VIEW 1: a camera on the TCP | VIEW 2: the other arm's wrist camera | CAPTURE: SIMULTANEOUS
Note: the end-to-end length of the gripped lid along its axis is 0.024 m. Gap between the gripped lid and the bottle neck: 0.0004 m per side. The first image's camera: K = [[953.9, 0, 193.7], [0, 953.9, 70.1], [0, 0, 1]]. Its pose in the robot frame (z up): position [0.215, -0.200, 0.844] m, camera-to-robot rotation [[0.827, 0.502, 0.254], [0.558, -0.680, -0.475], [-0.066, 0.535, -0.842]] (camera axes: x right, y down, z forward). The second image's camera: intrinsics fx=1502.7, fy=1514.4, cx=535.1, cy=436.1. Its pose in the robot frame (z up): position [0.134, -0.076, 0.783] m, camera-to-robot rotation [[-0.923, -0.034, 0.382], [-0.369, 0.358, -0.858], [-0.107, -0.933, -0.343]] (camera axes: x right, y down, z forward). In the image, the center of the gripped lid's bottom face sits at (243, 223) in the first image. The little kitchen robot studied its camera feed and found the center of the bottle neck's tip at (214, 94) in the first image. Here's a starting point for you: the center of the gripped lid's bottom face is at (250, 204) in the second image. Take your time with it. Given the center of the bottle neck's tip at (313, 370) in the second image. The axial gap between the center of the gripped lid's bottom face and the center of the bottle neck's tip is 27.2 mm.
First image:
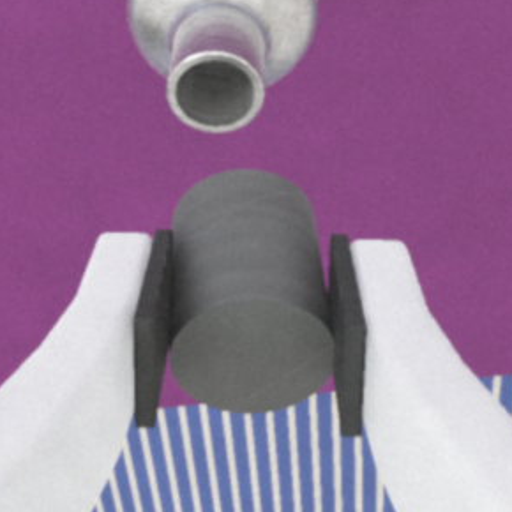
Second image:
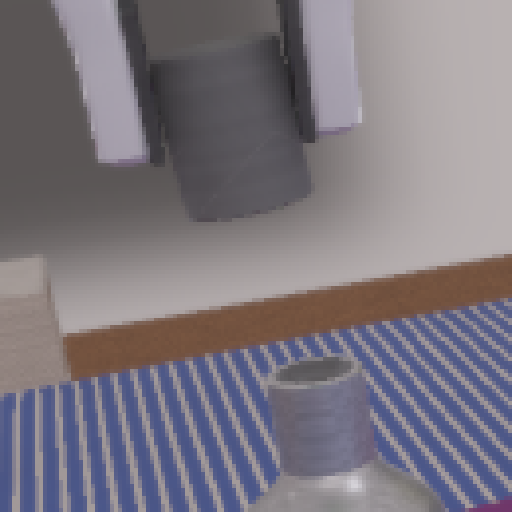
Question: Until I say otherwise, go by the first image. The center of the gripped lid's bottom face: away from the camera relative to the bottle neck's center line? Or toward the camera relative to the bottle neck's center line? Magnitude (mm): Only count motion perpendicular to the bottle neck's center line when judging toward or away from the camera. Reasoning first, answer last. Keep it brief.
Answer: The first image: leading end at (243, 223), bottle neck at (214, 94)
The second image: leading end at (250, 204), bottle neck at (313, 370)
Let g be the gap along the axis, d the offset away from the first image's camera, and s the offset to the right in the first image
s ≈ 5.4 mm
In the first image it looks 18.0 mm out along the axis: 0.56 g + 0.83 d - 0.03 s = 18.0
In the second image it looks 27.1 mm out along the axis: 0.96 g + 0.28 d = 27.1
Solving: g = 27.2 mm, d = 3.5 mm
Answer: Away, 3.5 mm
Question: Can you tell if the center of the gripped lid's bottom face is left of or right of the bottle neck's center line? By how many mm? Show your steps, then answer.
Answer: Leading end at (243, 223), bottle neck at (214, 94)
Gap along the axis ≈ 27.2 mm
Pushed straight on, it lands at (246, 114)
Its miss has a component of 33.0 px right
Scale that way ≈ 6.06 px/mm
Offset = 33.0 / 6.06 = 5.4 mm
Answer: Right, 5.4 mm
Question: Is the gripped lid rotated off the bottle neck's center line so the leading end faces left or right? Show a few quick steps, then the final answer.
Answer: Leading end at (243, 223)
20 mm back along its center line: (250, 331)
If it were straight, that would be at (239, 331)
The difference has a component of 11.5 px right
At about 8.06 px/mm, that's 11.5 / 8.06 = 1.4 mm
Its back end leans asin(1.4 / 20) = 4° that way, so its leading end points left
Answer: Left
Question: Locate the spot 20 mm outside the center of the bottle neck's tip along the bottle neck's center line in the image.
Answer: (208, 170)
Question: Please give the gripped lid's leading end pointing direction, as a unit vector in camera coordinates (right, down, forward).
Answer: [-0.01, -0.54, 0.84]
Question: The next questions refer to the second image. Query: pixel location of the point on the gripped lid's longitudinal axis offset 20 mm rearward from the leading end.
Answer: (218, 75)
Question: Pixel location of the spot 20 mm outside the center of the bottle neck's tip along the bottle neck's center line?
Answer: (293, 248)
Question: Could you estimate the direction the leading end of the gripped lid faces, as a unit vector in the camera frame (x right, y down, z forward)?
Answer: [0.18, 0.92, 0.35]
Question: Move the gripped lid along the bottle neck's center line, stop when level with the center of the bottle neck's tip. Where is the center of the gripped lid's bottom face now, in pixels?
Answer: (279, 369)
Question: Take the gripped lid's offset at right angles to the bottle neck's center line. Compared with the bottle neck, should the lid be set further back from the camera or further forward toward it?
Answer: Further forward
